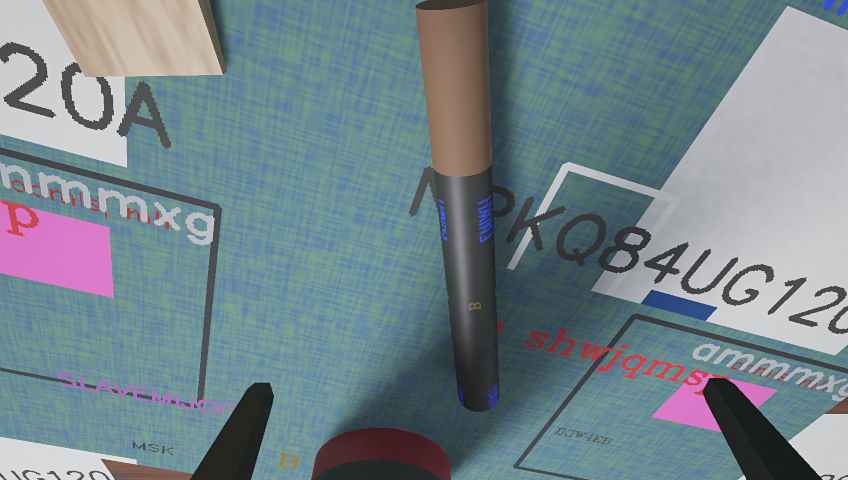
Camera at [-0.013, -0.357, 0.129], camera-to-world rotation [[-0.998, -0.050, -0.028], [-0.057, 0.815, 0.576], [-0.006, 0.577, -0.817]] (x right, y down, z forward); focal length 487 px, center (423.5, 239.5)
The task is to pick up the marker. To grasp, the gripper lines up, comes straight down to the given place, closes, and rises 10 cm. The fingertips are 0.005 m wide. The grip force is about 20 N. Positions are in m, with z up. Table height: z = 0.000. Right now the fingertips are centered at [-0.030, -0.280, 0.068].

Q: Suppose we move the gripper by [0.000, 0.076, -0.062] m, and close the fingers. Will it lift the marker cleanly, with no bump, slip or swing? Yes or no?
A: Yes

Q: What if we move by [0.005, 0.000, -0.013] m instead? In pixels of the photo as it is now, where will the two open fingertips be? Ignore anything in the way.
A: [262, 339] and [653, 335]
